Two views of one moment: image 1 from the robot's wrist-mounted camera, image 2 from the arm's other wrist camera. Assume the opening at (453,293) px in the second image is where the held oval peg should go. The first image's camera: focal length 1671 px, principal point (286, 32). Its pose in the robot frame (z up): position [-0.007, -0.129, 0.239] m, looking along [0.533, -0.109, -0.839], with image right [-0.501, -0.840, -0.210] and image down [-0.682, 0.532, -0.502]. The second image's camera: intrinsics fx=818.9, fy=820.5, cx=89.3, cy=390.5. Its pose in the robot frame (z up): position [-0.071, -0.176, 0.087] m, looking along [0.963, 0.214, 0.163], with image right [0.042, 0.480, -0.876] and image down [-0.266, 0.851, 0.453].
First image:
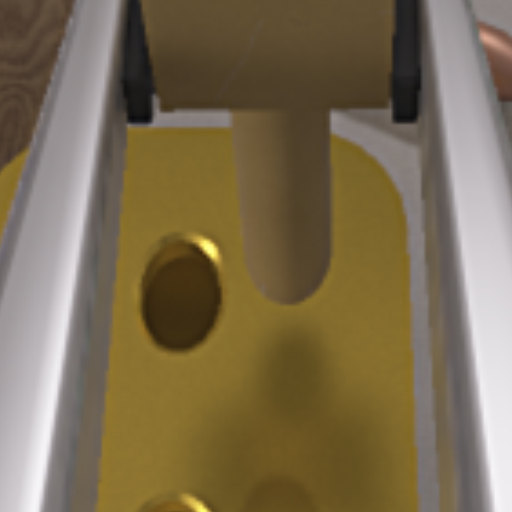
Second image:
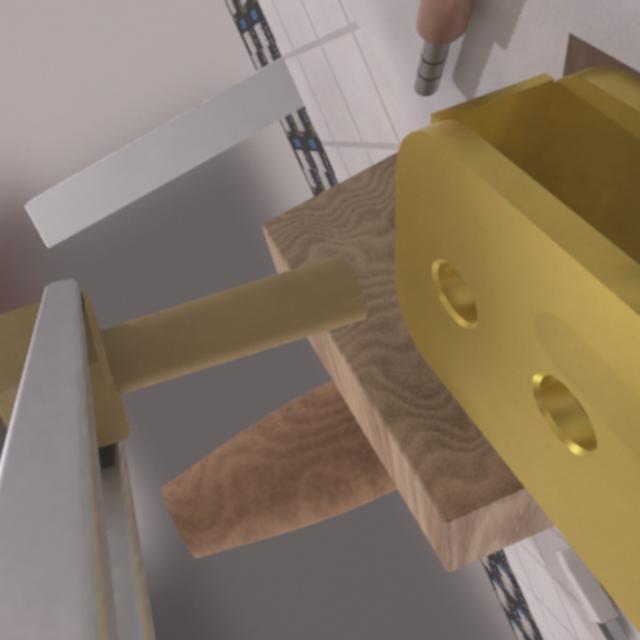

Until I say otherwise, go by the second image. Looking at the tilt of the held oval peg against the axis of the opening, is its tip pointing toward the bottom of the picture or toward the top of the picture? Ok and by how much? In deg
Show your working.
Tip at (350, 286)
50 mm back along its center line: (91, 367)
If it were straight, that would be at (94, 376)
The difference has a component of 10.0 px toward the top of the picture
At about 5.35 px/mm, that's 10.0 / 5.35 = 1.9 mm
Its tail end leans asin(1.9 / 50) = 2° that way, so its tip points toward the bottom of the picture
Answer: 2° down
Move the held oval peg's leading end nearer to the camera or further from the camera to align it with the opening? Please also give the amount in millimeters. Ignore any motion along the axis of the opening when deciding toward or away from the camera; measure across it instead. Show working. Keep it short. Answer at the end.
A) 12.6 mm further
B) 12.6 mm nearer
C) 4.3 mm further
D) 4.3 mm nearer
The second image: tip at (350, 286), opening at (453, 293)
The first image: tip at (288, 246), opening at (180, 292)
Let g be the gap along the axis, d the offset away from the second image's camera, and s the offset downward in the second image
s ≈ -7.8 mm
In the second image it looks 15.7 mm out along the axis: 0.92 g + 0.39 d + 0.01 s = 15.7
In the first image it looks 2.6 mm out along the axis: 0.38 g + 0.78 d - 0.5 s = 2.6
Solving: g = 22.5 mm, d = -12.6 mm
Answer: A
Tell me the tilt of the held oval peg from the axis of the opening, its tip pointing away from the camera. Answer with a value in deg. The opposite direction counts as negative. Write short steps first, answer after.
If it were straight, the held oval peg would be seen about 73° from end-on
It's seen about 76° from end-on
Its tail end leans 76 - 73 = 3° further from the camera, so its tip points nearer to the camera
Answer: -3
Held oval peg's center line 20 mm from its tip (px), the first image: (283, 162)
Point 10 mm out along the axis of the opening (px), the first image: (174, 261)
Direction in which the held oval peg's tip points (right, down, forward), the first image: [0.03, 0.56, 0.82]
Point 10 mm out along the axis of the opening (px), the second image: (405, 310)
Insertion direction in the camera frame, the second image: [0.94, -0.33, -0.03]
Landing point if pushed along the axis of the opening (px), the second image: (468, 245)
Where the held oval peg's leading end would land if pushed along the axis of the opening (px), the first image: (291, 317)
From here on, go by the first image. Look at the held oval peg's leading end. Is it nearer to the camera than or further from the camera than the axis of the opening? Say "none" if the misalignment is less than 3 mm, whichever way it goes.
Nearer
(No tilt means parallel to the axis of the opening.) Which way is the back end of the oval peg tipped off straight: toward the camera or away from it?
The back end is tipped away from the camera.
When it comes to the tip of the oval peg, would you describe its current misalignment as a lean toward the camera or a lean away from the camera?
Toward
